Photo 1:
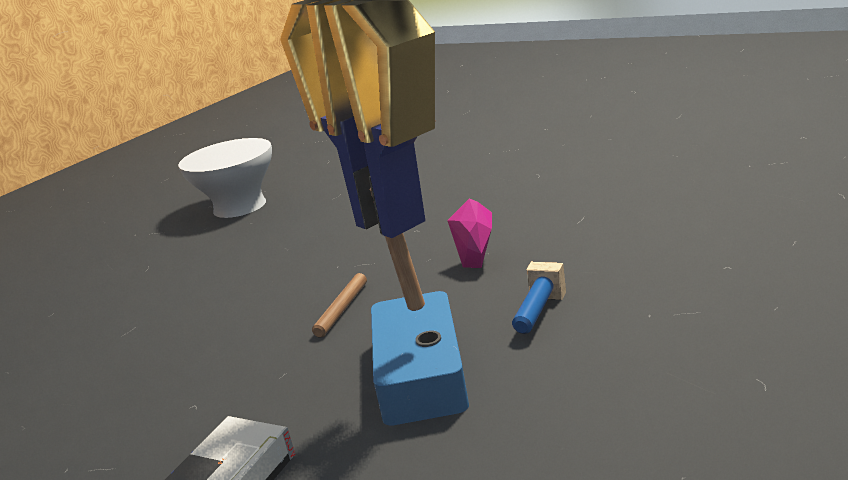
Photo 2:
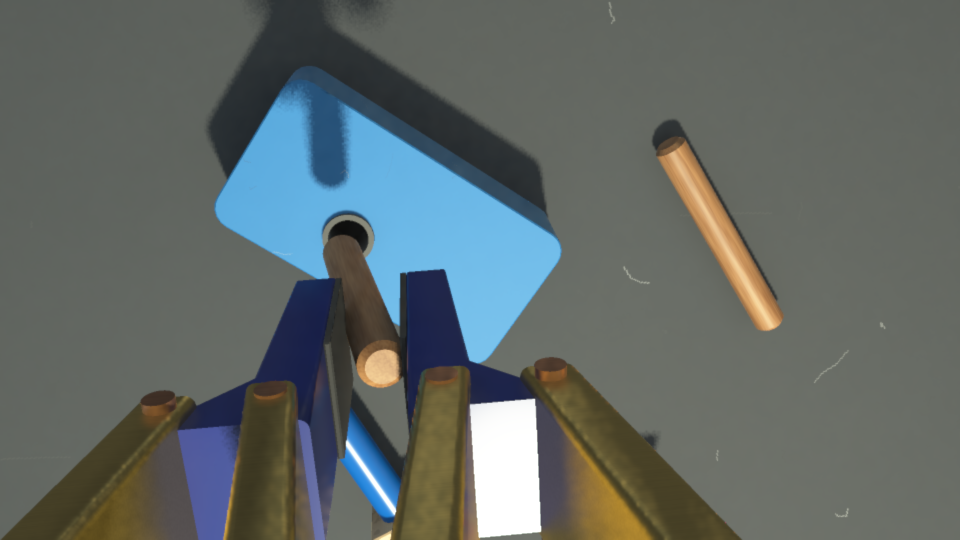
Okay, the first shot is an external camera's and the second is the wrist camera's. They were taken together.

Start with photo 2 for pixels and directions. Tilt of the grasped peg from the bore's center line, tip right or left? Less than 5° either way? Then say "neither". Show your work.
Tip at (341, 251)
50 mm back along its center line: (371, 333)
If it were straight, that would be at (324, 340)
The difference has a component of 44.4 px right
At about 5.45 px/mm, that's 44.4 / 5.45 = 8.1 mm
Its back end leans asin(8.1 / 50) = 9° that way, so its tip points left
So: left
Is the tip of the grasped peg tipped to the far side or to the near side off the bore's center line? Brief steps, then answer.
Tip at (341, 251)
50 mm back along its center line: (371, 333)
If it were straight, that would be at (324, 340)
The difference has a component of 13.1 px to the near side
At about 4.95 px/mm, that's 13.1 / 4.95 = 2.6 mm
Its back end leans asin(2.6 / 50) = 3° that way, so its tip points to the far side
So: far side
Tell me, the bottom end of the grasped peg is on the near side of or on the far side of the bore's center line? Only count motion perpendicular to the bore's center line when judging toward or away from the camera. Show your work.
Photo 2: tip at (341, 251), bore at (348, 239)
Photo 1: tip at (417, 308), bore at (428, 337)
Let g be the gap along the axis, d the offset away from photo 2's camera, and s the offset to the right in photo 2
s ≈ -1.1 mm
In photo 2 it looks 3.1 mm out along the axis: 0.32 g + 0.95 d + 0.01 s = 3.1
In photo 1 it looks 15.3 mm out along the axis: 0.85 g + 0.18 d + 0.49 s = 15.3
Solving: g = 19.3 mm, d = -3.2 mm
So: near side
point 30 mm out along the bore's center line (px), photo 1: (418, 285)
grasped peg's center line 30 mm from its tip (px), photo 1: (399, 252)
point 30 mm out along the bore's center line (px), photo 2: (340, 281)
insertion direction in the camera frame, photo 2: [-0.08, -0.34, 0.94]
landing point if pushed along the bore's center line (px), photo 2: (346, 227)
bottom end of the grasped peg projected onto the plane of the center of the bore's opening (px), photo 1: (423, 340)
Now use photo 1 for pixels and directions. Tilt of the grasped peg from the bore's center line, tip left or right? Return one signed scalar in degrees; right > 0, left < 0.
6
